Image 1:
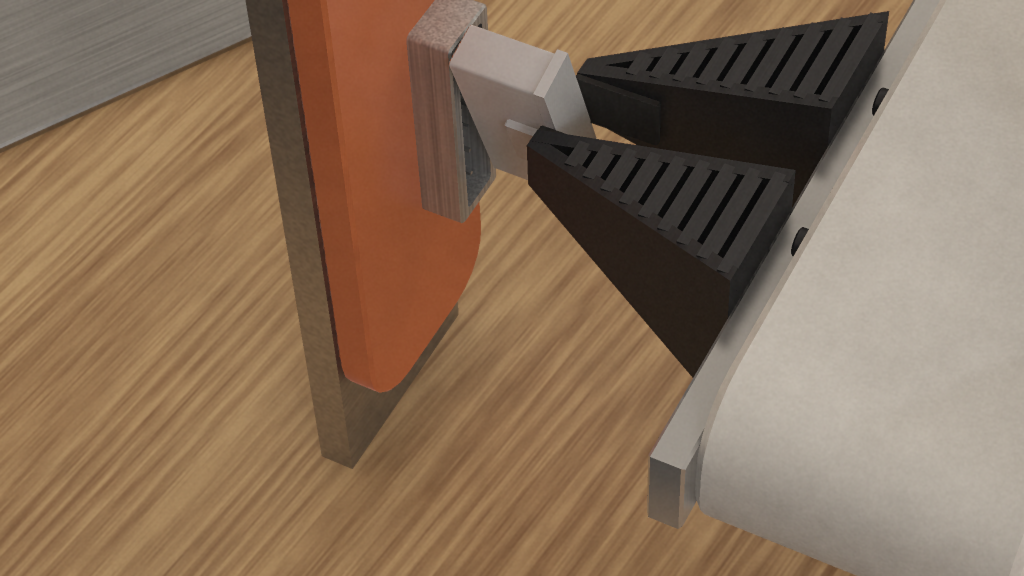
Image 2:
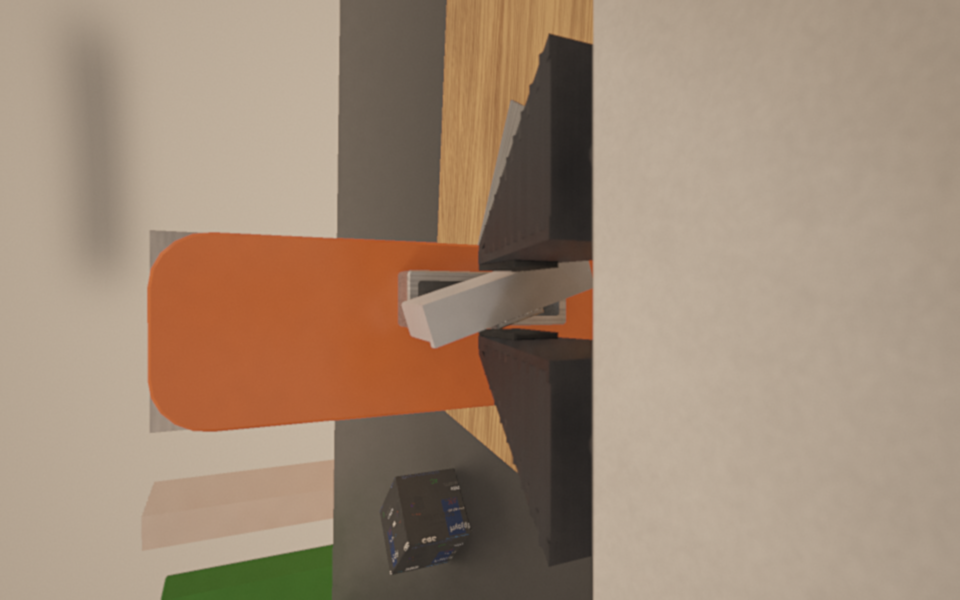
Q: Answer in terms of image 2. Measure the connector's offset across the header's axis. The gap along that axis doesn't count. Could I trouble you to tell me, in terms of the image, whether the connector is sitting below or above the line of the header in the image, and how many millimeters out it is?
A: Above, 1 mm
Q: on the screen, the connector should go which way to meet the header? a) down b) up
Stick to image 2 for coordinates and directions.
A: a
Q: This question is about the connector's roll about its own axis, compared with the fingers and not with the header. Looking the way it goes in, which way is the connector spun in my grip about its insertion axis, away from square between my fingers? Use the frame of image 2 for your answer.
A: Counterclockwise
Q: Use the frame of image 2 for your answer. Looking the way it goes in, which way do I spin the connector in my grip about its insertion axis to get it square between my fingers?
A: Clockwise
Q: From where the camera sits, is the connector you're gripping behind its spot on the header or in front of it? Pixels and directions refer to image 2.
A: In front
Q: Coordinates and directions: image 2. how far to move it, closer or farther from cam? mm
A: farther, 4 mm
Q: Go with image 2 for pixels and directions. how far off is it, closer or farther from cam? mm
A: closer, 4 mm
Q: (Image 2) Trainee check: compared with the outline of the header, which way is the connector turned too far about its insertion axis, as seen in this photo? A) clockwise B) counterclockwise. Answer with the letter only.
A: B
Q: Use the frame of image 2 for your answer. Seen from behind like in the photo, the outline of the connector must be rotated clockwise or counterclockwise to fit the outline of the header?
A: clockwise
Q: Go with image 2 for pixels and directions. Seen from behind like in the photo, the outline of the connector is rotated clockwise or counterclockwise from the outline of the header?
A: counterclockwise
